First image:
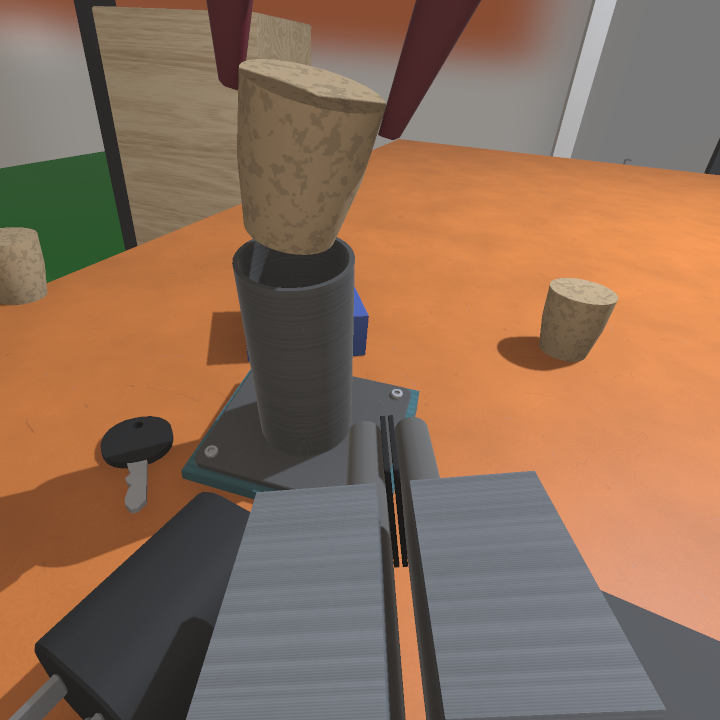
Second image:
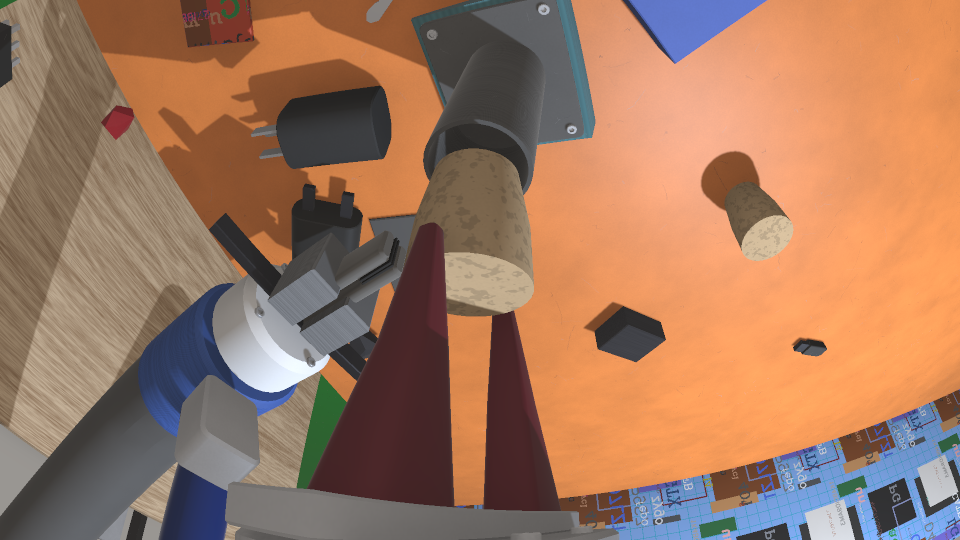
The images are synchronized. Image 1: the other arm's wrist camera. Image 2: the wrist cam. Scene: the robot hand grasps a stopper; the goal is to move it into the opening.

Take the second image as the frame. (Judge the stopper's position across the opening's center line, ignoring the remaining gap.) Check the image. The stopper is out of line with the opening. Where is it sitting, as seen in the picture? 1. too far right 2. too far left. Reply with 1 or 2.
1
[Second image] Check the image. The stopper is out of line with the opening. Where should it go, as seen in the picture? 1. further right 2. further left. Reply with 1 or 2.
2
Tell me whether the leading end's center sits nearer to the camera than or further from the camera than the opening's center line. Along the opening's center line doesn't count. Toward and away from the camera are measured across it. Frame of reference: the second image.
Nearer
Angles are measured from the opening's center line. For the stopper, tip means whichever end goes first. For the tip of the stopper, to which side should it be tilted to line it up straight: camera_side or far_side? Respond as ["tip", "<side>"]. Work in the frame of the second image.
["tip", "far_side"]
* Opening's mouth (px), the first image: (294, 257)
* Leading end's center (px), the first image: (290, 229)
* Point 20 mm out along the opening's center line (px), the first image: (288, 188)
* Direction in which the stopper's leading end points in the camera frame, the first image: [-0.24, 0.72, 0.66]
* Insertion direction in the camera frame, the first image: [-0.01, 0.75, 0.66]
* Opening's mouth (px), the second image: (477, 168)
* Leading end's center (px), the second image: (476, 178)
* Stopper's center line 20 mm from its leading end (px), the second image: (471, 234)
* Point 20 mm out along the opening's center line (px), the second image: (465, 208)
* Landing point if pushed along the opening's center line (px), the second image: (480, 164)
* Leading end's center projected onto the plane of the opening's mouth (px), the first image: (292, 254)
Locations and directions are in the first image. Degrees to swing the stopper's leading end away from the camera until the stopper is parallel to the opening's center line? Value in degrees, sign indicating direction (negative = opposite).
-3.1
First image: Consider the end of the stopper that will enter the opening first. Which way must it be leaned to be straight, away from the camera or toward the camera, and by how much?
Toward the camera, 3.1°
